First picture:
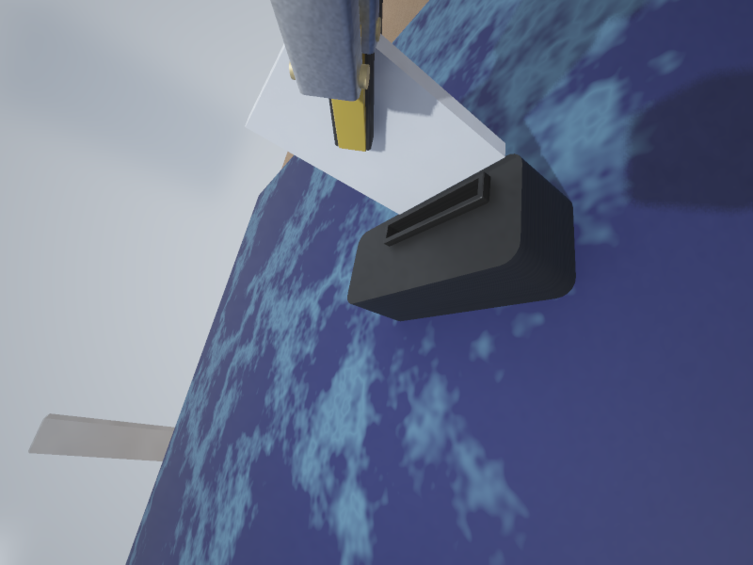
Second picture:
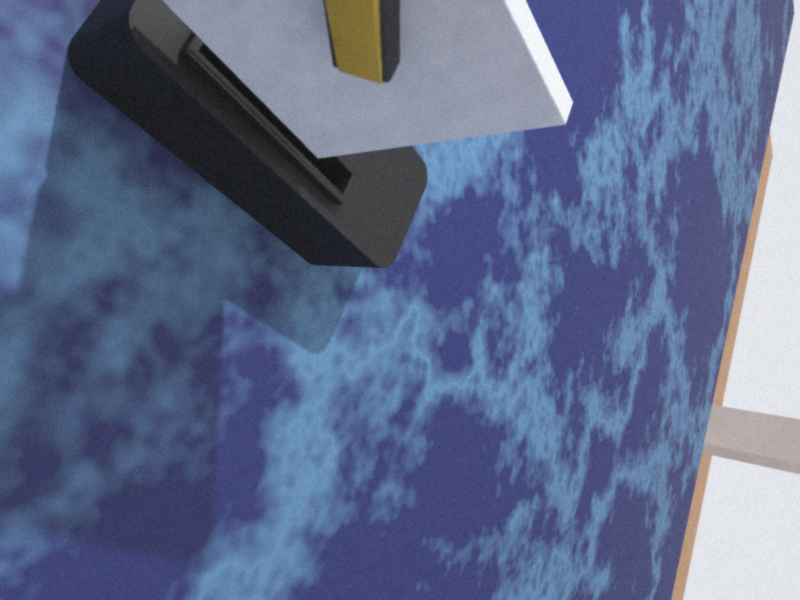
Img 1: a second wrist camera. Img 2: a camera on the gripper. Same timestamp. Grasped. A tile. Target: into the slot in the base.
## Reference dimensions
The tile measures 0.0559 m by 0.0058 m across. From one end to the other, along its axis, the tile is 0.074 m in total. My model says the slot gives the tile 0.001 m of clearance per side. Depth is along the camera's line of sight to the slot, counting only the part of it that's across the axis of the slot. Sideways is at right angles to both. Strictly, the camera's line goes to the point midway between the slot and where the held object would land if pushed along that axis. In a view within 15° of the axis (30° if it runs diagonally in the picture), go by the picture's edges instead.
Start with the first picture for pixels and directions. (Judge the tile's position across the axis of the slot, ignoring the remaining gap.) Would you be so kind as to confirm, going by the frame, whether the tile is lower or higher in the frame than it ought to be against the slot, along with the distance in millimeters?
Higher, 13.9 mm
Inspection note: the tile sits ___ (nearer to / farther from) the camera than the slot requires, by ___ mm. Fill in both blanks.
Nearer to, 11.1 mm
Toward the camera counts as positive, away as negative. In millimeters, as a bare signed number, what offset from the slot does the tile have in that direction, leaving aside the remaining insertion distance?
11.1
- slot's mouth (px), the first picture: [425, 212]
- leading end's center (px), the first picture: [444, 184]
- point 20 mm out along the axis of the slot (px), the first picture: [391, 192]
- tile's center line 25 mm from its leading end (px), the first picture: [397, 152]
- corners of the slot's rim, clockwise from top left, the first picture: [388, 225], [478, 177], [477, 194], [385, 238]
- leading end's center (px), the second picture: [251, 76]
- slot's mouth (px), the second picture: [286, 120]
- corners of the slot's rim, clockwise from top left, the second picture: [213, 27], [353, 174], [343, 194], [198, 50]
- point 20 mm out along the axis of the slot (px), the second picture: [335, 110]
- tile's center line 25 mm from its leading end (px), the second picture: [317, 56]
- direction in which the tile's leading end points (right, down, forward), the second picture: [-0.76, -0.07, 0.64]
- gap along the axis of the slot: 6.6 mm
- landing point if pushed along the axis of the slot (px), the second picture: [235, 81]
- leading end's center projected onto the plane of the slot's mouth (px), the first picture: [455, 192]
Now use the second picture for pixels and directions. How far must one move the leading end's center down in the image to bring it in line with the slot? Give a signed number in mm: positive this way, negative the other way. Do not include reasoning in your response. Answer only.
12.7
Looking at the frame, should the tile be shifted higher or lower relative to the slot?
Lower
